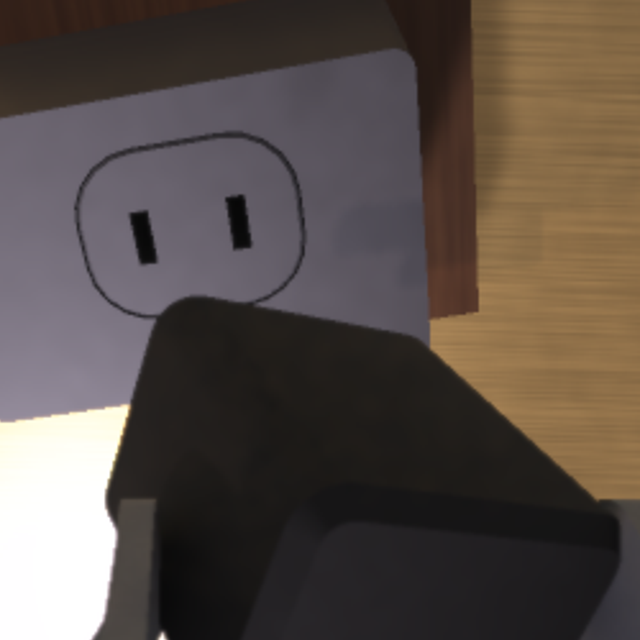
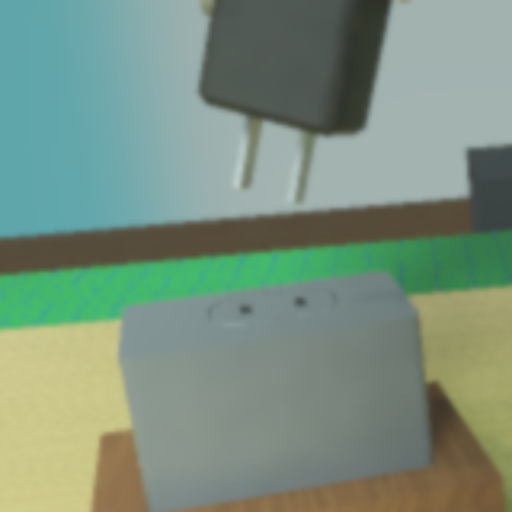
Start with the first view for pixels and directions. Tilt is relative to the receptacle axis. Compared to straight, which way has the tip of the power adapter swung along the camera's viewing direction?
Away from the camera
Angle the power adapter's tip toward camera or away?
toward
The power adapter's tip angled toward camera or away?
away
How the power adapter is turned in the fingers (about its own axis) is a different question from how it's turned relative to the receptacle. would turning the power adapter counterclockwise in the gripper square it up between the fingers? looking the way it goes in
yes
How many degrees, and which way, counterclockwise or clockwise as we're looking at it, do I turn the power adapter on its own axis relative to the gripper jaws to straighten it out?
18 degrees counterclockwise
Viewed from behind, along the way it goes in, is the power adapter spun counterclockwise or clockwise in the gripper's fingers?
clockwise
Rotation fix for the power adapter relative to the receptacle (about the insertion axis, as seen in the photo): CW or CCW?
CCW
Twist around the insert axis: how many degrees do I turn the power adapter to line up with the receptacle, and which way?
28°, counterclockwise
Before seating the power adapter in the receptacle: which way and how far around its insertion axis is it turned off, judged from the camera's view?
clockwise 28°
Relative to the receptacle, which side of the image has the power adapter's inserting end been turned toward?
Left
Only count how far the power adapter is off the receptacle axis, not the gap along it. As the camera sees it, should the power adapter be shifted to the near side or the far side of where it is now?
the near side
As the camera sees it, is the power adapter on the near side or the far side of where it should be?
the far side
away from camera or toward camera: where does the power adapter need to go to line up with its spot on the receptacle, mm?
toward camera, 4 mm
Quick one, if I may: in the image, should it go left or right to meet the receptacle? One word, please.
left
